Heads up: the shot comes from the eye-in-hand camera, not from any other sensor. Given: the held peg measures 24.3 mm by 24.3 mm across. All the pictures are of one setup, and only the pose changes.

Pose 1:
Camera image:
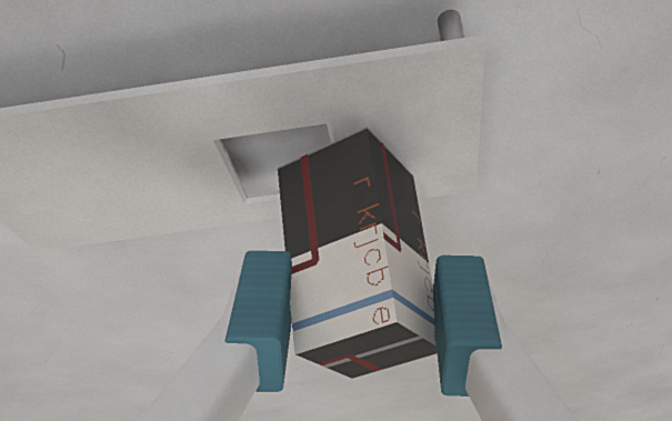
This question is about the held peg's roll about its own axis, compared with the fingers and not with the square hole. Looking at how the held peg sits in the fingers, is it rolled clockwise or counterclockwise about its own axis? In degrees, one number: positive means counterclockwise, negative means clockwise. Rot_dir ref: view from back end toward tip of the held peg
+30
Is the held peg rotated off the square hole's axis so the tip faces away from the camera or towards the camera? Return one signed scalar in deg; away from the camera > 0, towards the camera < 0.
-1
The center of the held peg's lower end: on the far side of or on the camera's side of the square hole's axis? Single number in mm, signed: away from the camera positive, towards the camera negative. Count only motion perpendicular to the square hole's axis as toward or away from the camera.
+0.2
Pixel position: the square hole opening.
(284, 166)
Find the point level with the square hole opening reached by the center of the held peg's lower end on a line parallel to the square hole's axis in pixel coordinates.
(346, 163)
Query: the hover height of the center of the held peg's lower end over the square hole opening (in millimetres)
2.6 mm

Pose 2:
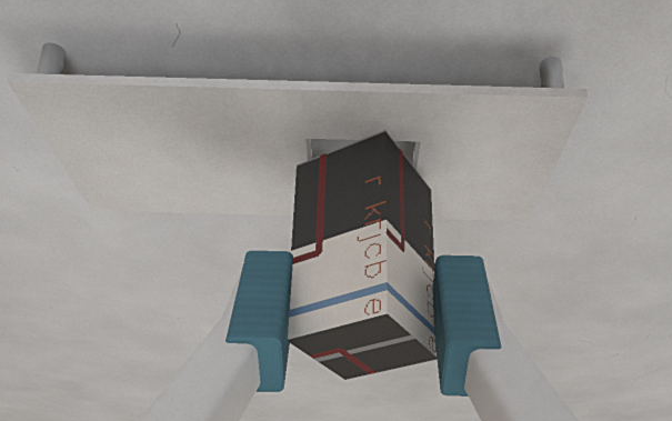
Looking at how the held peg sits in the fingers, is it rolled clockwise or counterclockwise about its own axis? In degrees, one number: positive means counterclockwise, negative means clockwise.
+31
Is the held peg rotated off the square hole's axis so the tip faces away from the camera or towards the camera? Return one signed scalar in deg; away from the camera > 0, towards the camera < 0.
+6
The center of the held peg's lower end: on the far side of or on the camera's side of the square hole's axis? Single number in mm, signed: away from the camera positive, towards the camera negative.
-2.8
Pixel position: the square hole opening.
(362, 172)
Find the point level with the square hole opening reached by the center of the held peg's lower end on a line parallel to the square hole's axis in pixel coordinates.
(365, 166)
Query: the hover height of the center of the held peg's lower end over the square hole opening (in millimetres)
3.2 mm

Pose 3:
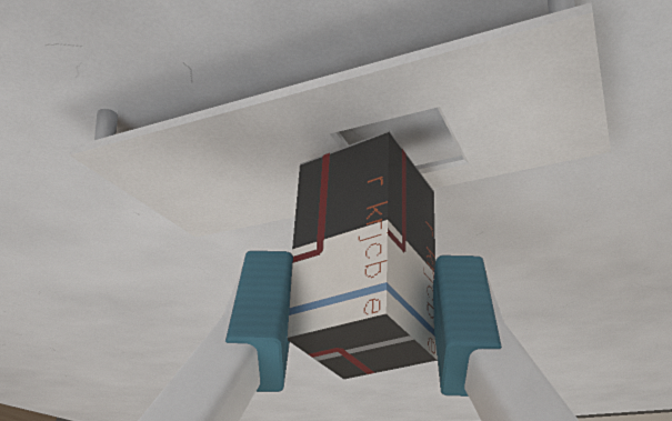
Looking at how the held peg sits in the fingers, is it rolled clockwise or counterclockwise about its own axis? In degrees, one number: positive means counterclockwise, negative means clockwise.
+31
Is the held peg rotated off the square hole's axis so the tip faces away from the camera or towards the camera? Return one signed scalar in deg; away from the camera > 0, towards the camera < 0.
+10
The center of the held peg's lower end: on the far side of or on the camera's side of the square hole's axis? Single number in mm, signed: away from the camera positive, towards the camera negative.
+2.6
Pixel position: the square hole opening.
(402, 149)
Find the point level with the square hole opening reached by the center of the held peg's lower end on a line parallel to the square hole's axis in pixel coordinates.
(367, 156)
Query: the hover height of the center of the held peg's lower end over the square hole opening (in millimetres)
5.9 mm

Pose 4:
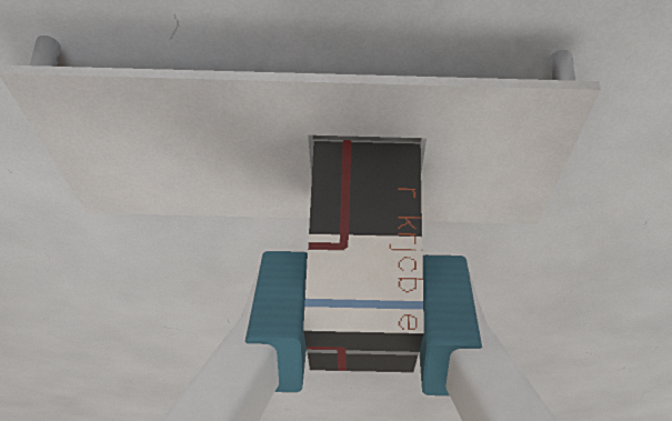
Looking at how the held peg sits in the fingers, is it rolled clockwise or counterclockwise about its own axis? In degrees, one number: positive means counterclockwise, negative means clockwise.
0
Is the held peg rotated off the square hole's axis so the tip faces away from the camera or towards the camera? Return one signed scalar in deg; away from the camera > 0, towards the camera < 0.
0
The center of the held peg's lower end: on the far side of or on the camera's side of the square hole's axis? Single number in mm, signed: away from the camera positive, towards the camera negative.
0.0
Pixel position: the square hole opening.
(366, 171)
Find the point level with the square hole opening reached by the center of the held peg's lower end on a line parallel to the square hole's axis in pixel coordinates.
(366, 171)
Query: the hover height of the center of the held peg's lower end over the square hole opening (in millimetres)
0.1 mm

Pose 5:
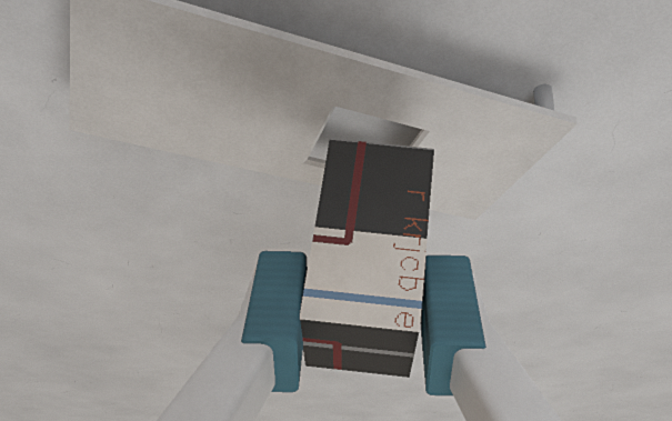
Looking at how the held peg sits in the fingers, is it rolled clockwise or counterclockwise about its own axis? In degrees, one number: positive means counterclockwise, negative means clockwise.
0
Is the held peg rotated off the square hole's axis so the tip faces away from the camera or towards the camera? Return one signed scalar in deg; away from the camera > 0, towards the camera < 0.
+5
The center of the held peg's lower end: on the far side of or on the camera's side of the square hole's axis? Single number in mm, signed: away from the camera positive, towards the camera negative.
-14.2
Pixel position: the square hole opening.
(363, 147)
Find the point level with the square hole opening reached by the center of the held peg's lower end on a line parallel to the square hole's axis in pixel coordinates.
(380, 114)
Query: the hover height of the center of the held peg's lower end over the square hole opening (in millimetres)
18.6 mm

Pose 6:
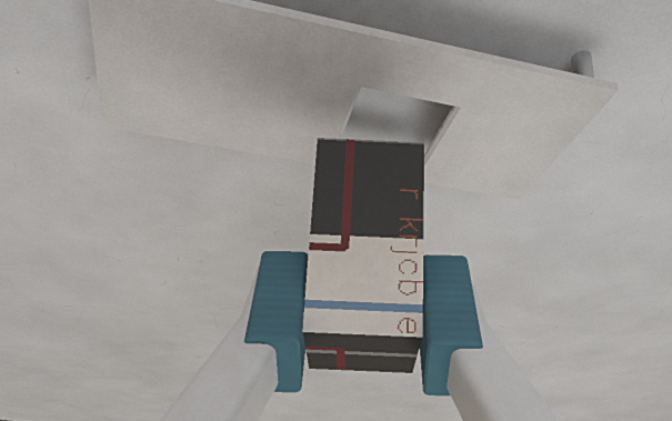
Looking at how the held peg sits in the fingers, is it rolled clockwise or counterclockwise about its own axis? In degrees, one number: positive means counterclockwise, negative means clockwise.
0
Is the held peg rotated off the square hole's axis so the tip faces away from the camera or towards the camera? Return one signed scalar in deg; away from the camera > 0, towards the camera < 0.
0
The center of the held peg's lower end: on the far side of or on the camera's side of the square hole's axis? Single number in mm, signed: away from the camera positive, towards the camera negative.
-10.5
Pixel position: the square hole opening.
(394, 128)
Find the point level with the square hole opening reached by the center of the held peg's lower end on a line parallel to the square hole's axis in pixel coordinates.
(371, 102)
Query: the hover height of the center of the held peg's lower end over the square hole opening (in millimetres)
20.0 mm

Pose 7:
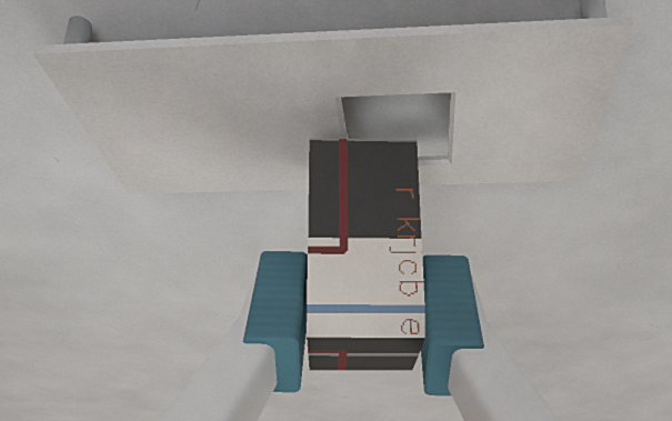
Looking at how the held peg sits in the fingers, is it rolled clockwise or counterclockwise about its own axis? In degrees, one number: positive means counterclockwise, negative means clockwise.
-2
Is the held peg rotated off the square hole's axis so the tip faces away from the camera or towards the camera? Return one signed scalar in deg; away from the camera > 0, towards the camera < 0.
-3
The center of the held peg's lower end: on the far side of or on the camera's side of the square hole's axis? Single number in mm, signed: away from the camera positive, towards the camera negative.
+3.6
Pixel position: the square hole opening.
(397, 133)
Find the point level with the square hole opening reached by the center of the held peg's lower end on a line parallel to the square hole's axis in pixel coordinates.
(361, 142)
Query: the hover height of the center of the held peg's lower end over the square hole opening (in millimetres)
7.7 mm

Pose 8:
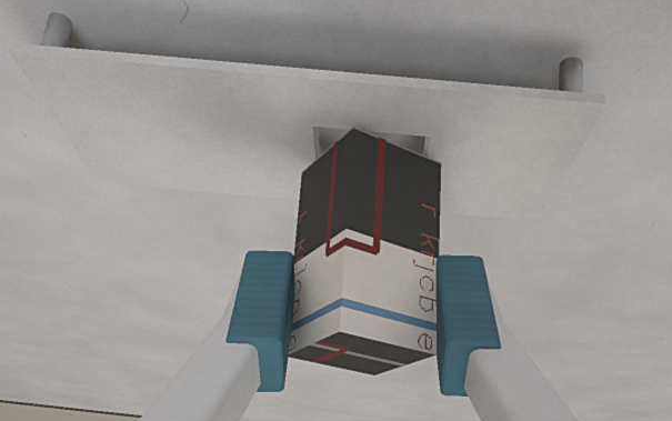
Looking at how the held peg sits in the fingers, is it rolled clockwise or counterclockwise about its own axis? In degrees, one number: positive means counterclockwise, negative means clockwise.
-31
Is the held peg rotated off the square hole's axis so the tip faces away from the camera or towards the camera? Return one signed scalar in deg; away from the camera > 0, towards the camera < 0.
0
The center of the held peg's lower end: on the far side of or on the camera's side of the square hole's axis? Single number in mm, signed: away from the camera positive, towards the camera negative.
-2.5
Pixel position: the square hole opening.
(370, 163)
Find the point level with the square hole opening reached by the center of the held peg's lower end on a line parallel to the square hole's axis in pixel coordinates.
(370, 157)
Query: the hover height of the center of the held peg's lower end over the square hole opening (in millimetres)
2.7 mm
